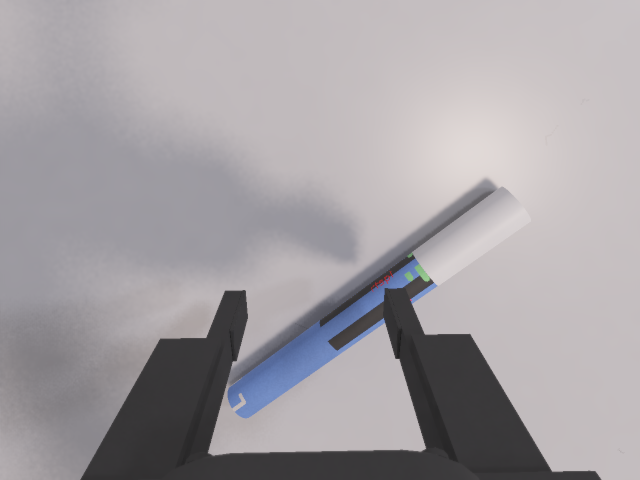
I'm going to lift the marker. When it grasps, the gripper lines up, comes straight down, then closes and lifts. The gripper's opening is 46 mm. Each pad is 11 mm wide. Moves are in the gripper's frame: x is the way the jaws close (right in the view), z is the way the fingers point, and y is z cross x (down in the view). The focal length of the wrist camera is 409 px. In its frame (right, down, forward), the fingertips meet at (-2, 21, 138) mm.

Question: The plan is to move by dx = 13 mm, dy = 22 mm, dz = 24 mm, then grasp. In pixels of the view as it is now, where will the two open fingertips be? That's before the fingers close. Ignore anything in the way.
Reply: (290, 318) and (402, 316)

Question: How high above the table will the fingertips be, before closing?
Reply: 6 mm

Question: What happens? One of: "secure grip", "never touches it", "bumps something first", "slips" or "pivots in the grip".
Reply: secure grip

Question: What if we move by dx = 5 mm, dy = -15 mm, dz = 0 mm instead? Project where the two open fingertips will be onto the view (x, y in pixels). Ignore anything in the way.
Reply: (260, 264) and (402, 262)

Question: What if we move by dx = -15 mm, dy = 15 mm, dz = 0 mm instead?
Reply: (207, 340) and (339, 338)

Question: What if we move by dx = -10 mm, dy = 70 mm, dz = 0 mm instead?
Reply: (235, 453) and (349, 451)
